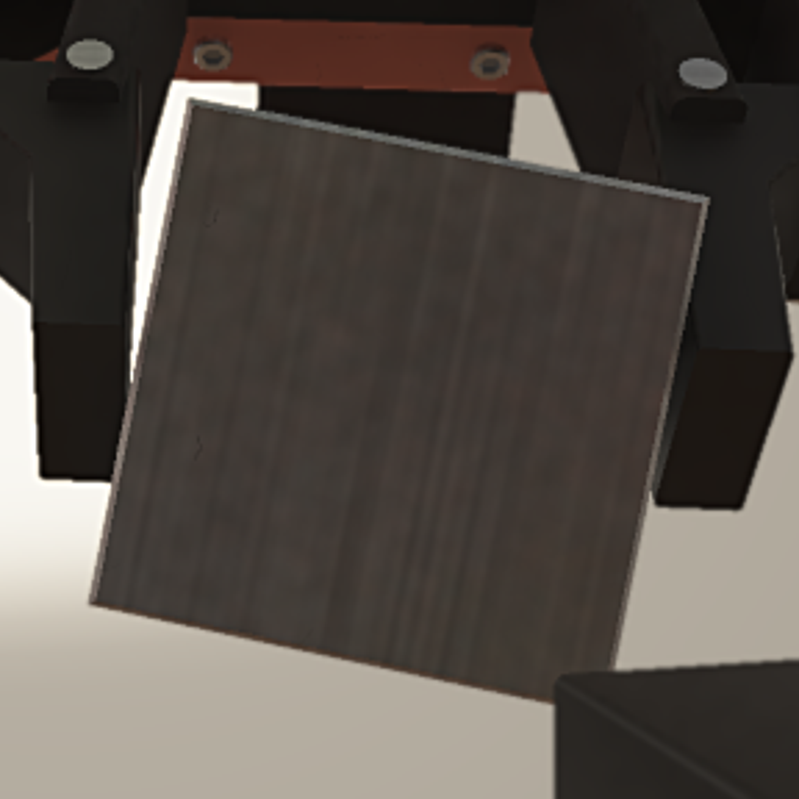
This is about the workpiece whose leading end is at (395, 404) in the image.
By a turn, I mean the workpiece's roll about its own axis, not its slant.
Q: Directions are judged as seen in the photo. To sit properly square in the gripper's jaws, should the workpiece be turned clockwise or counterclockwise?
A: Counterclockwise
